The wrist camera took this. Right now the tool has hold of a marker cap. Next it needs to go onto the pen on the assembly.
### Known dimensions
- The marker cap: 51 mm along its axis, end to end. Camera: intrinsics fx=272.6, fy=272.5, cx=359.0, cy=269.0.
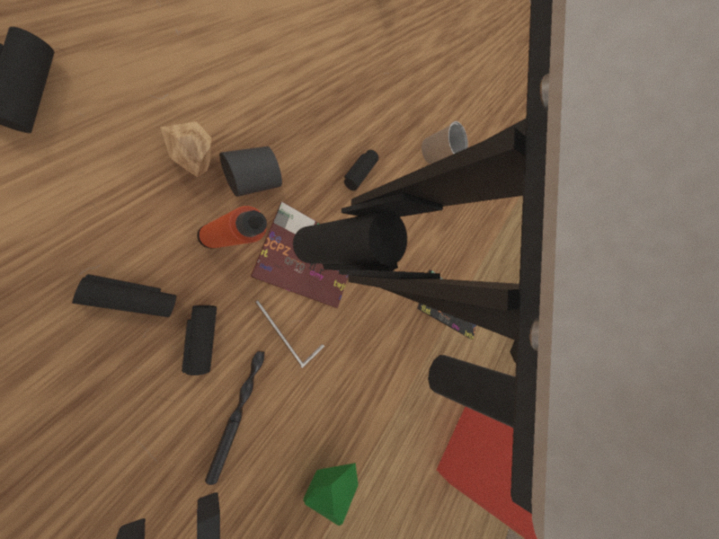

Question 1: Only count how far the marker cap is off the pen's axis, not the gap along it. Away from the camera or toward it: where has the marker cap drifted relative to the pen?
Away from it
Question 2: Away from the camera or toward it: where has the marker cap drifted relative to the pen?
Away from it
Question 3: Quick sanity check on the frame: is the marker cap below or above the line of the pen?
Below
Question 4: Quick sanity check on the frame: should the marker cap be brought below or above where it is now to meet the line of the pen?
Above
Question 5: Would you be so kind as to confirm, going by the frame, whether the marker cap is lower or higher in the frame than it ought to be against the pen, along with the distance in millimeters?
Lower, 15.2 mm
